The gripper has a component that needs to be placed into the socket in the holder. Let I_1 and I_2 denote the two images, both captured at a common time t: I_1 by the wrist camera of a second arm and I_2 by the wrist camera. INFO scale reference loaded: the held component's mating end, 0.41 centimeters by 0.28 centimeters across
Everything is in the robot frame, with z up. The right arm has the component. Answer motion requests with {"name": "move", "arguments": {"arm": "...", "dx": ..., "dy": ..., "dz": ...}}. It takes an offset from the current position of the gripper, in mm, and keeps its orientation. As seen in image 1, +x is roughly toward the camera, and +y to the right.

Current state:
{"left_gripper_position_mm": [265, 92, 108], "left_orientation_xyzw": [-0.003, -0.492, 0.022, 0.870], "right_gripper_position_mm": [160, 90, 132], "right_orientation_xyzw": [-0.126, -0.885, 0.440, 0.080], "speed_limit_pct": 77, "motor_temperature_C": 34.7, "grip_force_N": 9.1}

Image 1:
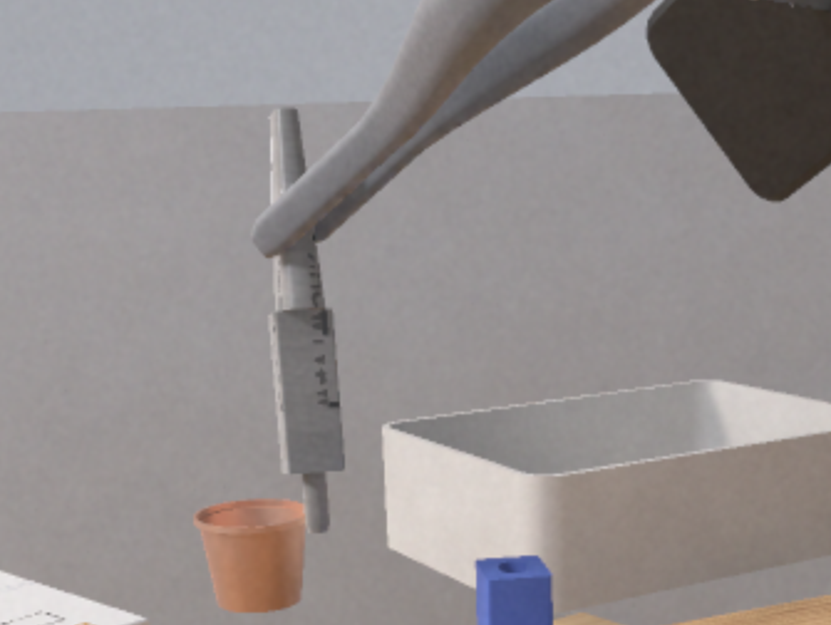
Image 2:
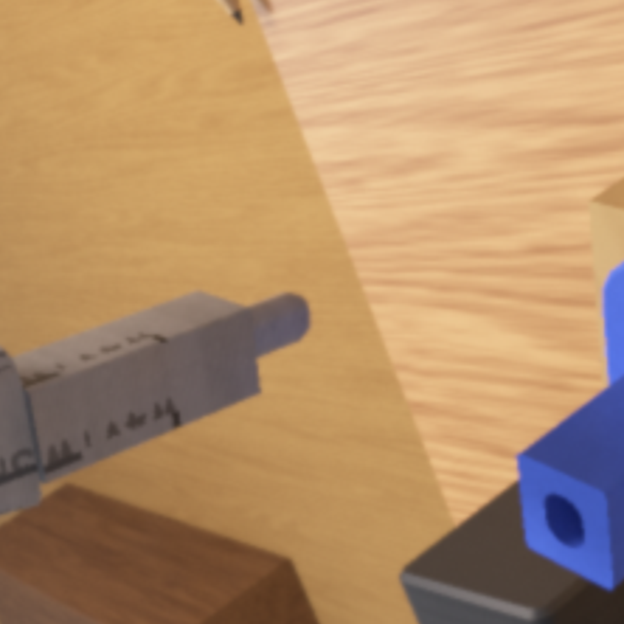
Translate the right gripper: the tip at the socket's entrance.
{"name": "move", "arguments": {"arm": "right", "dx": 8, "dy": 23, "dz": -3}}
